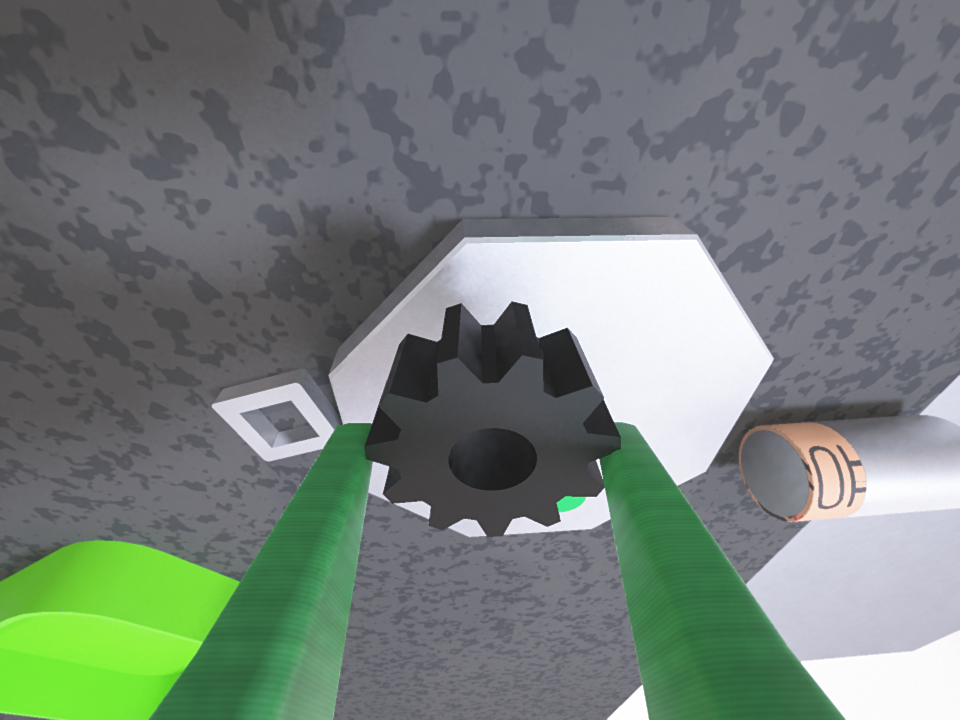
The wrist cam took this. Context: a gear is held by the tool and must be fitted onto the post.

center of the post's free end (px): (563, 499)
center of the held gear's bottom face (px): (489, 393)
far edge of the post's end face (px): (565, 511)
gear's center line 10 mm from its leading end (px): (491, 435)
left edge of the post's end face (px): (540, 504)
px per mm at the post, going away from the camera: 2.2
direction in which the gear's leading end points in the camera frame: [-0.01, -0.54, 0.84]
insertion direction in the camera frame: [-0.07, -0.61, 0.79]
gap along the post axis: 4 mm
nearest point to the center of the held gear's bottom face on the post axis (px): (567, 515)
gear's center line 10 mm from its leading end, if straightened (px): (495, 440)
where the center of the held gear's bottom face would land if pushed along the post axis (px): (487, 378)

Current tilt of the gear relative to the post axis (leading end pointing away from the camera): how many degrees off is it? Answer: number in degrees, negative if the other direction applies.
6

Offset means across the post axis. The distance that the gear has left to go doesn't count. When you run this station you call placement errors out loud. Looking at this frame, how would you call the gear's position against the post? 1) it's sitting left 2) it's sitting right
1

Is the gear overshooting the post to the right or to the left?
left

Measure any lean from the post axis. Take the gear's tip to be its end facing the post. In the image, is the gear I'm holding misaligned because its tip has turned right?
Yes

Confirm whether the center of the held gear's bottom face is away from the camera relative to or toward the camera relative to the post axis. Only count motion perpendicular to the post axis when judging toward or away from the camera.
toward

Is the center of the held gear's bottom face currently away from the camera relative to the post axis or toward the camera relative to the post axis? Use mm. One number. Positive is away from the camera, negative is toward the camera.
-43
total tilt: 7°
